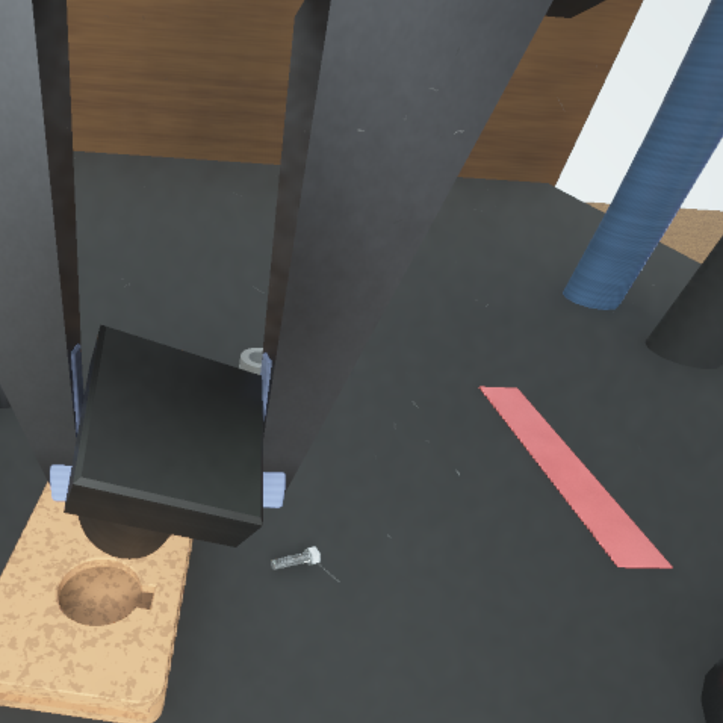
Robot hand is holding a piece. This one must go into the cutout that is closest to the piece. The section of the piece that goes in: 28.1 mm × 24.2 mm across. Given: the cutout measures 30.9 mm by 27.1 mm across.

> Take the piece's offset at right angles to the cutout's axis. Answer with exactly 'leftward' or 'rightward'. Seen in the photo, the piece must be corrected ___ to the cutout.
leftward
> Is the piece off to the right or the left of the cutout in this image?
The right
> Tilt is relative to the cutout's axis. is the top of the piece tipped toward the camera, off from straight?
yes
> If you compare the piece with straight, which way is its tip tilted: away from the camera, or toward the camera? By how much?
Away from the camera, 24 degrees
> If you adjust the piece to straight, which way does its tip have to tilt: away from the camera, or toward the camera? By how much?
Toward the camera, 24 degrees
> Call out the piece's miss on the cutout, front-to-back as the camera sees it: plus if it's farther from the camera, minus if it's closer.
-10.8 mm
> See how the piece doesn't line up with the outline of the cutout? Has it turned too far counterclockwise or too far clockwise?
counterclockwise
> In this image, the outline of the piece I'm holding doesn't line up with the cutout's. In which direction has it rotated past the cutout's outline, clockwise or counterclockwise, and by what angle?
Counterclockwise, 8°.
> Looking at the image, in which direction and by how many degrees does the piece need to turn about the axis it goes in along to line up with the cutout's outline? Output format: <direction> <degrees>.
clockwise 8
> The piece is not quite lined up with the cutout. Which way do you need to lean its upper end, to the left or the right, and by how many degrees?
To the left, 14°
